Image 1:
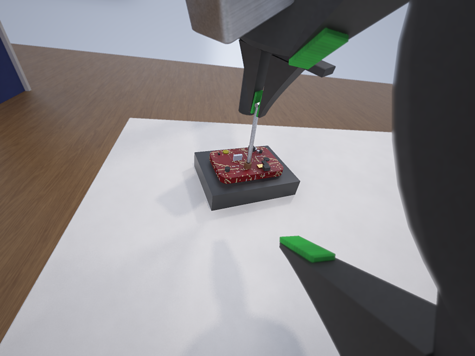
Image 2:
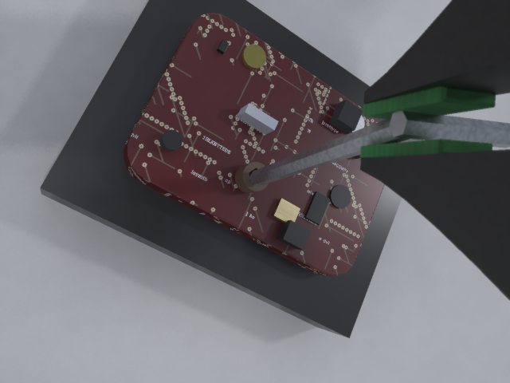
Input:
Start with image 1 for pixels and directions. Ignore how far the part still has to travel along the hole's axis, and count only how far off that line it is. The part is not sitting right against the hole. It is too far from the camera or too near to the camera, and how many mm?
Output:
Too near to the camera, by 1.0 mm.
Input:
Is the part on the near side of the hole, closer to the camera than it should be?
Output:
Yes
